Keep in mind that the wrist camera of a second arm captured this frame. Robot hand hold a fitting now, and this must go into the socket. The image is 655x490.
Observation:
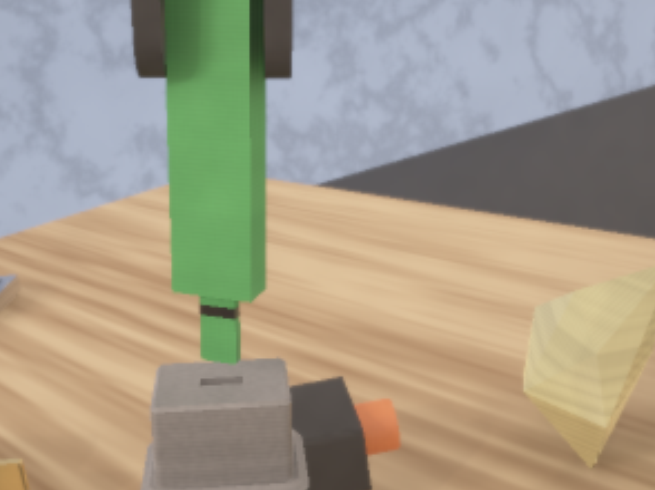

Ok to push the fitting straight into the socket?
Not yet. Turn the fitting 23.1° counterclockwise, as seen from its tail end. Then slide it straight in.
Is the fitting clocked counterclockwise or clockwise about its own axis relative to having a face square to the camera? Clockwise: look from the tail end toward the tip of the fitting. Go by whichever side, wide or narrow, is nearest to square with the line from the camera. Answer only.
clockwise
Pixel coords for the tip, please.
[220, 360]
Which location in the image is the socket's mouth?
[221, 381]
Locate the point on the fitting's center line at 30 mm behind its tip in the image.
[215, 51]
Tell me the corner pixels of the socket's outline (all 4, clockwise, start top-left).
[200, 378], [242, 376], [242, 383], [199, 385]
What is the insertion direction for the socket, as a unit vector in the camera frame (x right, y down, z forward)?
[0.01, 0.96, 0.28]
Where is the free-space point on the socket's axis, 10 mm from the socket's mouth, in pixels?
[216, 285]
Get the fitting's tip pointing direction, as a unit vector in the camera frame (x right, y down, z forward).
[-0.02, 0.96, 0.29]
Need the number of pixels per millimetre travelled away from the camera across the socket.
4.3
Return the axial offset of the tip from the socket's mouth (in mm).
2.3 mm
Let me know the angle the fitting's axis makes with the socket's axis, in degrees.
1.9°
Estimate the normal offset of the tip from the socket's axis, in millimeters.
0.1 mm
